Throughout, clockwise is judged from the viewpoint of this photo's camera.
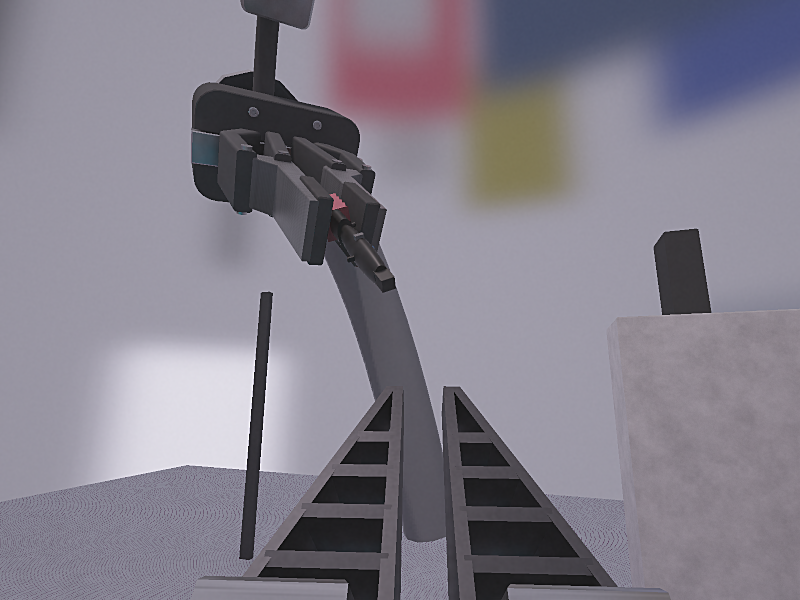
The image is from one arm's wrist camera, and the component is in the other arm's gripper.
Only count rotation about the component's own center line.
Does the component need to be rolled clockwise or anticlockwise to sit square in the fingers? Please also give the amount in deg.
21 degrees clockwise
